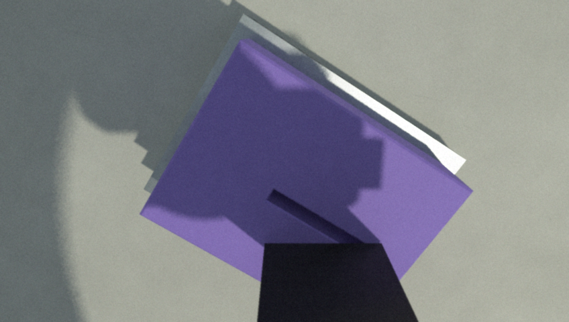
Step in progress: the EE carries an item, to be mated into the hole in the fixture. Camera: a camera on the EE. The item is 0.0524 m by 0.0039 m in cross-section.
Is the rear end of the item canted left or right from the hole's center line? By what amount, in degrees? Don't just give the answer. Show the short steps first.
Tip at (322, 246)
50 mm back along its center line: (336, 318)
If it were straight, that would be at (333, 319)
The difference has a component of 2.8 px right
At about 2.99 px/mm, that's 2.8 / 2.99 = 0.9 mm
Its rear end leans asin(0.9 / 50) = 1° that way, so its tip points left
Answer: right, 1°

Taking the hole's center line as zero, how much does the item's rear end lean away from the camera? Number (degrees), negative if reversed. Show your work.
Tip at (322, 246)
50 mm back along its center line: (336, 318)
If it were straight, that would be at (333, 319)
The difference has a component of 0.9 px toward the camera
At about 2.53 px/mm, that's 0.9 / 2.53 = 0.4 mm
Its rear end leans asin(0.4 / 50) = 0° that way
Answer: 0

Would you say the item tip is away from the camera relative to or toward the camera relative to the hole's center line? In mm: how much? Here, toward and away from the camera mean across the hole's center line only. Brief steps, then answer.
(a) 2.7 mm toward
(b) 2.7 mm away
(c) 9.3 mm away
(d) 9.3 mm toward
Tip at (322, 246), hole at (322, 226)
Gap along the axis ≈ 1.9 mm
Pushed straight in, it lands at (322, 244)
Its miss has a component of 18.7 px away from the camera
Scale that way ≈ 2.01 px/mm
Offset = 18.7 / 2.01 = 9.3 mm
Answer: c

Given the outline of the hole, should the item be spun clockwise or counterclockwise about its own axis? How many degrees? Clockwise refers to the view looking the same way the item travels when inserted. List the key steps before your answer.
Across its tip, its midline runs from (264, 246) to (381, 246)
Matched to the hole, that would run from (273, 218) to (370, 274)
So it's rolled about 32° counterclockwise
Answer: clockwise, 32°

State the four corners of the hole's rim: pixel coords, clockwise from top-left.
(273, 189), (376, 250), (368, 260), (266, 200)

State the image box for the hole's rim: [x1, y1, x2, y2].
[266, 189, 376, 260]

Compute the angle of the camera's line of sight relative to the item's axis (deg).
28°

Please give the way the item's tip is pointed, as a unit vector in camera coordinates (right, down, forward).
[0.00, -0.28, 0.96]
